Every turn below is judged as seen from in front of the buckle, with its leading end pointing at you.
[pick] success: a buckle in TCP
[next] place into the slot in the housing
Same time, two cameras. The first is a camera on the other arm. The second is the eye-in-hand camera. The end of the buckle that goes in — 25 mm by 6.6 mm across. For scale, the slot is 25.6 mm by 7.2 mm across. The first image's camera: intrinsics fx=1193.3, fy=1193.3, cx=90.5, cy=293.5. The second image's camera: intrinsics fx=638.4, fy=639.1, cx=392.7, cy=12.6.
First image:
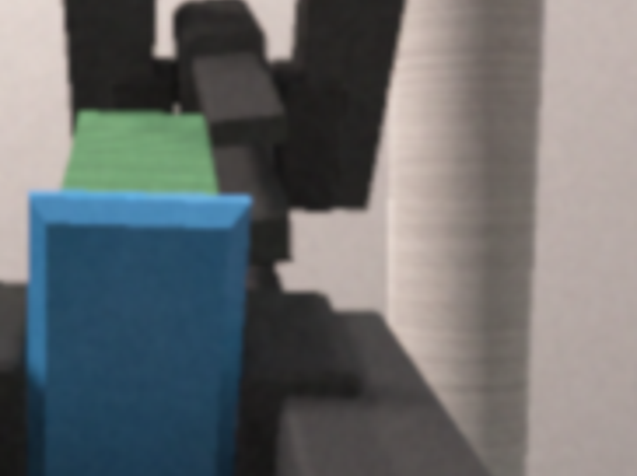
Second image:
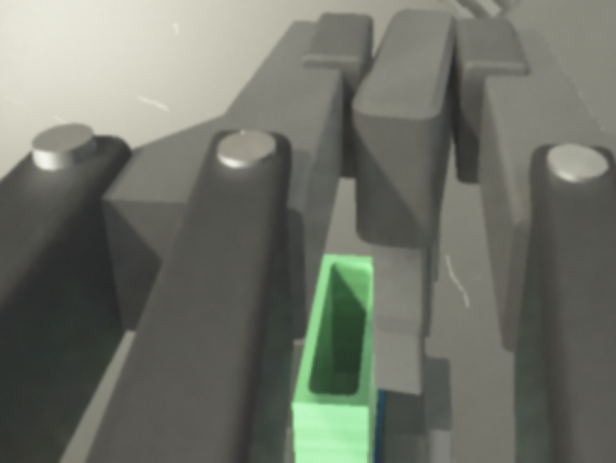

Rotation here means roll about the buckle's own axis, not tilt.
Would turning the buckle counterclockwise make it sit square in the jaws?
No
